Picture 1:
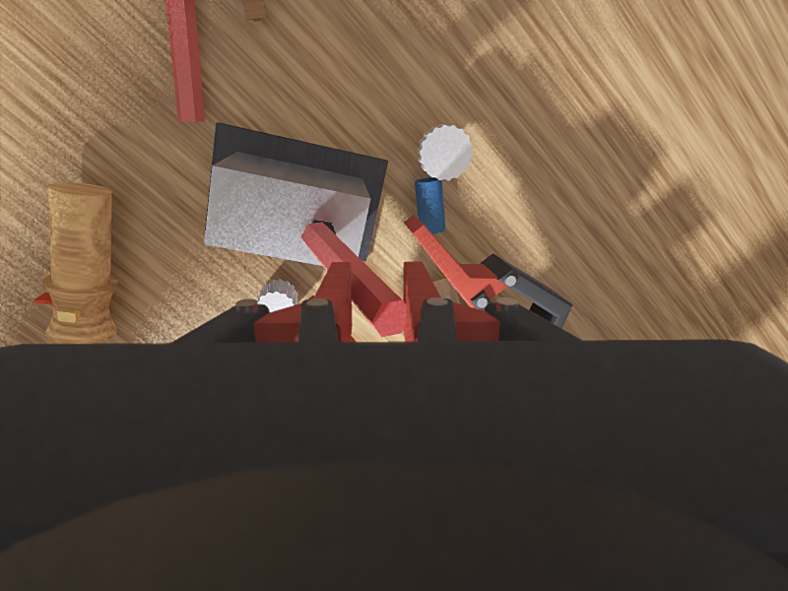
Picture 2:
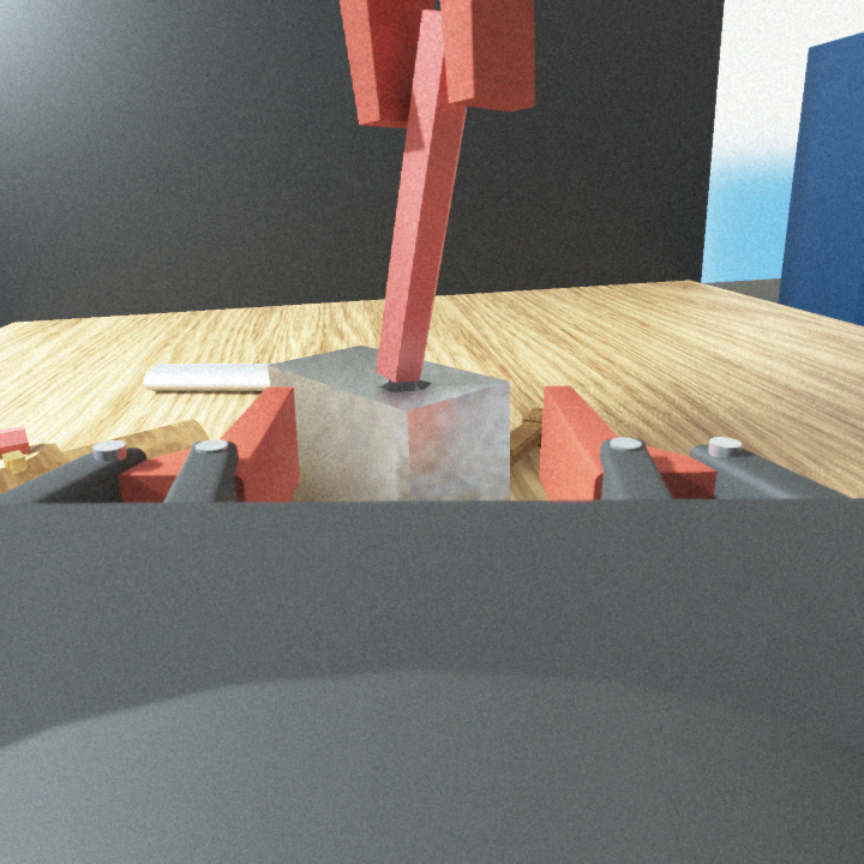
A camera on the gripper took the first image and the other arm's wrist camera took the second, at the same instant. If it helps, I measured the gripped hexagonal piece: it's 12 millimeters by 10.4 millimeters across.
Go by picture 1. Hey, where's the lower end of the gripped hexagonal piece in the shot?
(315,235)
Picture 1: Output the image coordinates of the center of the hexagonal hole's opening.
(321,234)
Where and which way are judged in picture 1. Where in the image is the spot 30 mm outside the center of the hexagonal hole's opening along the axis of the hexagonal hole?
(319,256)
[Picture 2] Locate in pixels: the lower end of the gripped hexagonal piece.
(399,370)
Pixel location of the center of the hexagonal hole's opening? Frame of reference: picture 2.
(405,384)
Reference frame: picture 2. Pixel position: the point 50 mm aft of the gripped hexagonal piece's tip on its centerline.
(432,152)
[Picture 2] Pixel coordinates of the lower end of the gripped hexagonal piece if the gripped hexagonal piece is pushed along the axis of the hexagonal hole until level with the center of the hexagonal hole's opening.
(400,382)
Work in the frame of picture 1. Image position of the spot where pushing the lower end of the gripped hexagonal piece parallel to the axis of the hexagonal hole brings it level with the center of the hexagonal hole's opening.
(315,233)
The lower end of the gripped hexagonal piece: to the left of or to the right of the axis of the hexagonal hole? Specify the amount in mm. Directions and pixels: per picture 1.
left, 2.1 mm
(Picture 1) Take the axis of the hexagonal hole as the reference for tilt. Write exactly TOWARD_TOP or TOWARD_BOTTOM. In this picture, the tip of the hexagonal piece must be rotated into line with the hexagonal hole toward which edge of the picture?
TOWARD_BOTTOM
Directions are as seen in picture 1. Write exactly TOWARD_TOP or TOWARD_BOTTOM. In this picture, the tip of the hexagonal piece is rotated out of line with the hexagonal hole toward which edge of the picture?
TOWARD_TOP
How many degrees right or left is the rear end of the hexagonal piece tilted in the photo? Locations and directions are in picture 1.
17° right.
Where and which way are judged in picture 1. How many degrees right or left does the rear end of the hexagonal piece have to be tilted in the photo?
17° left.
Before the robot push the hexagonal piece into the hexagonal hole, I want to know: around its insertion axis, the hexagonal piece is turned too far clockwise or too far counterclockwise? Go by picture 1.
Too far counterclockwise
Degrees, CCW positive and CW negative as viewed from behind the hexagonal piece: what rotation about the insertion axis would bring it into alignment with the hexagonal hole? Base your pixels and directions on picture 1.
-13°
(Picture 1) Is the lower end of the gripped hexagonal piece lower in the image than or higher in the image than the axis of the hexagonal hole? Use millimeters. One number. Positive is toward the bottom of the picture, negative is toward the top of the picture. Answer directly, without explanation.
-0.5
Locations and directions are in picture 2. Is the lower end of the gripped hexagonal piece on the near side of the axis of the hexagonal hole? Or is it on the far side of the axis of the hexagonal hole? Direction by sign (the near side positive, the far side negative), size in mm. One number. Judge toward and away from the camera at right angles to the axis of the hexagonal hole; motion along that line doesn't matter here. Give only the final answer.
-1.7
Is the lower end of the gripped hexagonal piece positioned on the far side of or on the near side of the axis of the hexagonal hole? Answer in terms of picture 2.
far side
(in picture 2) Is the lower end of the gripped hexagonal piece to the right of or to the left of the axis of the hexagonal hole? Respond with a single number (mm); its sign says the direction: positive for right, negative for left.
-1.2
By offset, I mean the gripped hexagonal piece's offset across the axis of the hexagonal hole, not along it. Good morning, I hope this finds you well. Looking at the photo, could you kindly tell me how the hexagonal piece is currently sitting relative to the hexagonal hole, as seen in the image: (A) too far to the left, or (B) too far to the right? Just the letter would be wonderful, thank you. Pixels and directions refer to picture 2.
A
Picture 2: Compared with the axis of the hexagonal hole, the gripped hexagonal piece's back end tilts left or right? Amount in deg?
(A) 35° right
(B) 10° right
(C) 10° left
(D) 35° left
B
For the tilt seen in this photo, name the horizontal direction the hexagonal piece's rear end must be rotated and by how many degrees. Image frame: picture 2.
Left, 10°
